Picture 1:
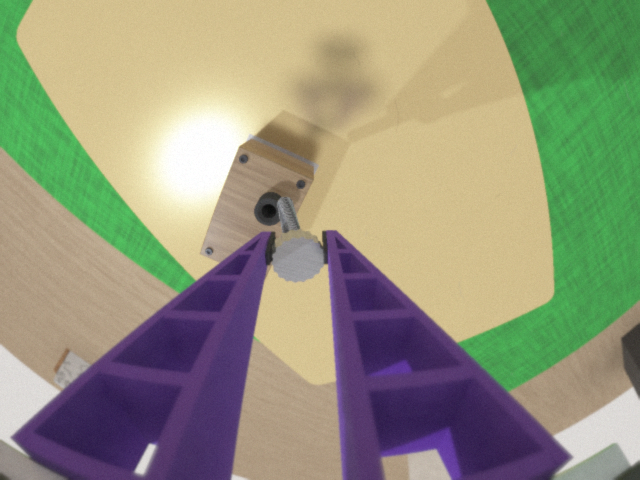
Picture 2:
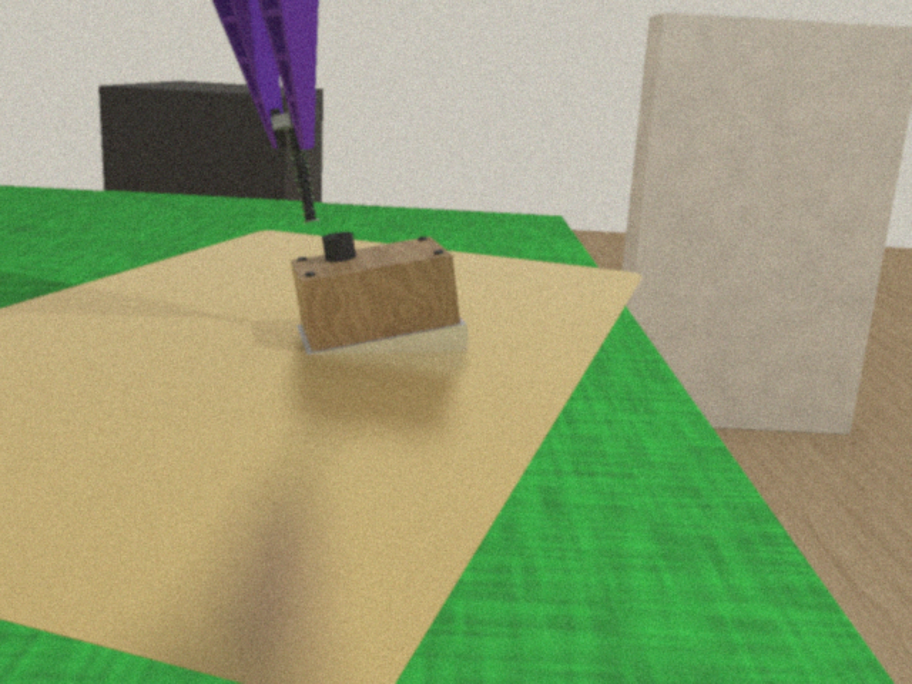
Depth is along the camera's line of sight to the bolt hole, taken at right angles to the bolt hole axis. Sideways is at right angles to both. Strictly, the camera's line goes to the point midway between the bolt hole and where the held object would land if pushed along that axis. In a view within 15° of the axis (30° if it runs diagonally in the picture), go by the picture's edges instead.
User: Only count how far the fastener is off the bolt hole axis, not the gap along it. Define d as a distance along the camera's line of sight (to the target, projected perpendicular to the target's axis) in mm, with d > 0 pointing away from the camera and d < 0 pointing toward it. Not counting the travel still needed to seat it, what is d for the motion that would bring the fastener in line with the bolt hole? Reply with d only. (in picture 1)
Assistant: 10.5
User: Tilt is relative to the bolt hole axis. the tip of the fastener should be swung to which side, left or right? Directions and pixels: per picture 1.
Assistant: right
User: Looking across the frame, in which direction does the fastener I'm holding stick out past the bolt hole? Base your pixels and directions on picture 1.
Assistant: To the right.
